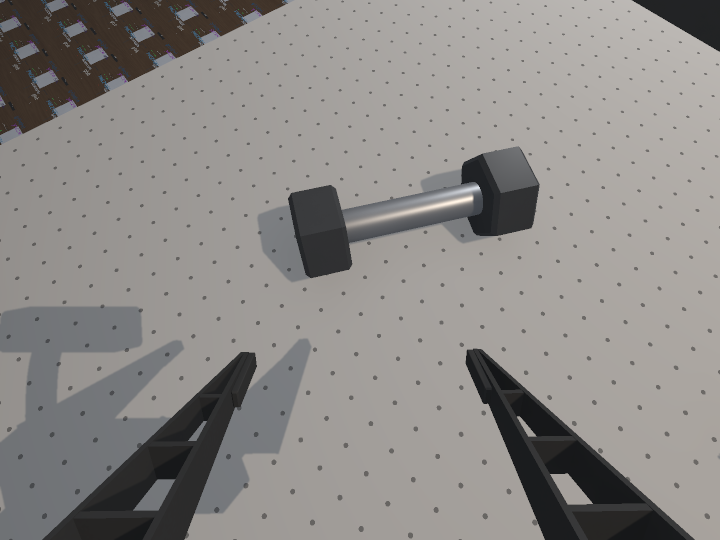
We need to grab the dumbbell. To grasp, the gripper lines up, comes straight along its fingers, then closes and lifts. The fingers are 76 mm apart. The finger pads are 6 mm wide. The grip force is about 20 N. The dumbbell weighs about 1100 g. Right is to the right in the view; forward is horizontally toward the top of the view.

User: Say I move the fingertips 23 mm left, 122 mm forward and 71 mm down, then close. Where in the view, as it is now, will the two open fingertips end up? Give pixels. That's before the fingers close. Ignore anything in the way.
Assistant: (267, 192) and (383, 191)

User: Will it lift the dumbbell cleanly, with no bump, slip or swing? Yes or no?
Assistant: No
